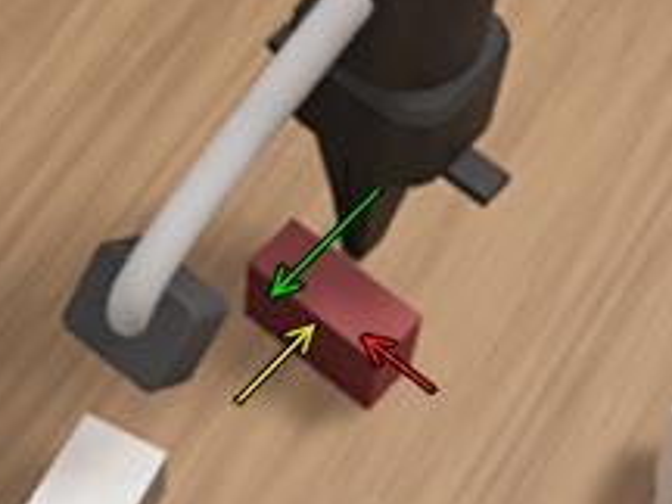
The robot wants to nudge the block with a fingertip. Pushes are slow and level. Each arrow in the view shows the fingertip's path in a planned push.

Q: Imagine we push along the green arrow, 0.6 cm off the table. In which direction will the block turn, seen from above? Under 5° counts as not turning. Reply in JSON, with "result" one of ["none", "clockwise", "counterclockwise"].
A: {"result": "counterclockwise"}
